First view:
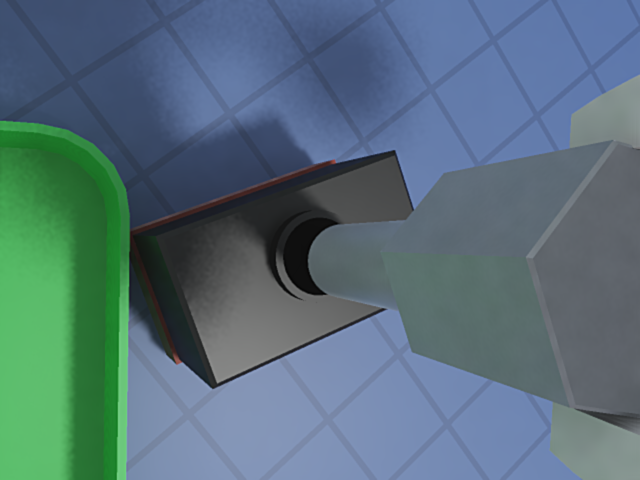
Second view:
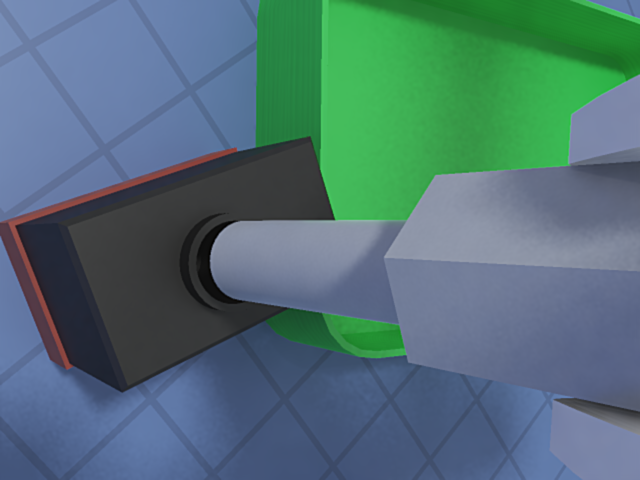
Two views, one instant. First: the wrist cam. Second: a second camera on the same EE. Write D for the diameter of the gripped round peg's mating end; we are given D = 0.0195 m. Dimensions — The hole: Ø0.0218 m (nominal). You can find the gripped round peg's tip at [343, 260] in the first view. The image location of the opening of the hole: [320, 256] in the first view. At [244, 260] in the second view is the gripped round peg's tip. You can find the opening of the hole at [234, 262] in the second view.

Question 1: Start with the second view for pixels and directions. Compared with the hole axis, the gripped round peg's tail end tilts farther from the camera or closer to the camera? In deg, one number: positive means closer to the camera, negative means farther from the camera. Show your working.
Tip at [244, 260]
50 mm back along its center line: [387, 270]
If it were straight, that would be at [372, 268]
The difference has a component of 15.4 px farther from the camera
At about 4.07 px/mm, that's 15.4 / 4.07 = 3.8 mm
Its tail end leans asin(3.8 / 50) = 4° that way, so its tip points closer to the camera
So: -4
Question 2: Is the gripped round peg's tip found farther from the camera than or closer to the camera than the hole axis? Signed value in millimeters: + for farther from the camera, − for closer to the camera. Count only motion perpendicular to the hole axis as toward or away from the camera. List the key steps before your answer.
The second view: tip at [244, 260], hole at [234, 262]
The first view: tip at [343, 260], hole at [320, 256]
Let g be the gap along the axis, d the offset away from the second view's camera, and s the offset downward in the second view
s ≈ -0.7 mm
In the second view it looks 2.4 mm out along the axis: 0.47 g + 0.89 d = 2.4
In the first view it looks 6.3 mm out along the axis: 0.38 g - 0.92 d - 0.01 s = 6.3
Solving: g = 10.1 mm, d = -2.7 mm
So: -2.7
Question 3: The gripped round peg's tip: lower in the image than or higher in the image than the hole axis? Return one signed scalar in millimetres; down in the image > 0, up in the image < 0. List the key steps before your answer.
Tip at [244, 260], hole at [234, 262]
Gap along the axis ≈ 10.2 mm
Pushed straight in, it lands at [226, 259]
Its miss has a component of 2.6 px up in the image
Scale that way ≈ 3.85 px/mm
Offset = 2.6 / 3.85 = 0.7 mm
So: -0.7
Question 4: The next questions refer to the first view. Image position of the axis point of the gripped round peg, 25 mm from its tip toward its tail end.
[379, 263]
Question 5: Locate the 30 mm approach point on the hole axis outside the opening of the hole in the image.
[367, 260]
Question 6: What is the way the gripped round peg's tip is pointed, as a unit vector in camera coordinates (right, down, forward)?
[-0.31, 0.00, 0.95]
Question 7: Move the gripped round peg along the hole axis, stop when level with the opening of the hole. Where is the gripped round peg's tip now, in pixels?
[328, 259]
